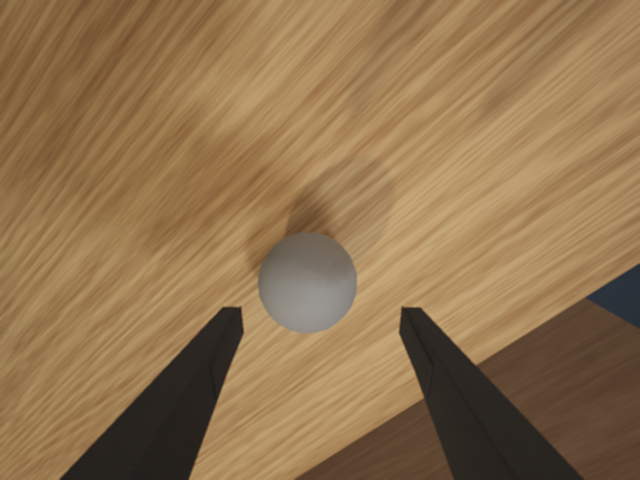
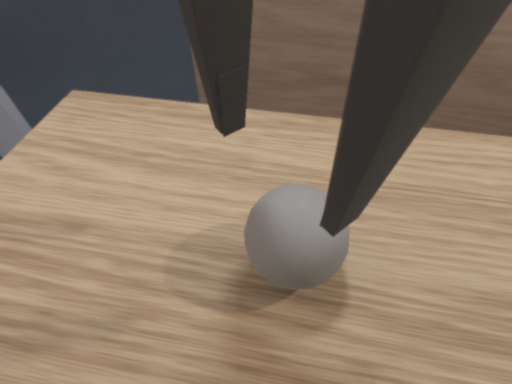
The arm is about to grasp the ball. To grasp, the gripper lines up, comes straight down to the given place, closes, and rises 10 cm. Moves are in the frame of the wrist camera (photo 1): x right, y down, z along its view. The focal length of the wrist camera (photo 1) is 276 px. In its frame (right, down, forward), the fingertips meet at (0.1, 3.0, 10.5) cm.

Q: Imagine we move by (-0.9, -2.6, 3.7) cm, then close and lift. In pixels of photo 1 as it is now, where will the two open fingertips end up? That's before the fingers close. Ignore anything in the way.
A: (245, 248) and (362, 248)

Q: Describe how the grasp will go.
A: It slips out as the fingers close.
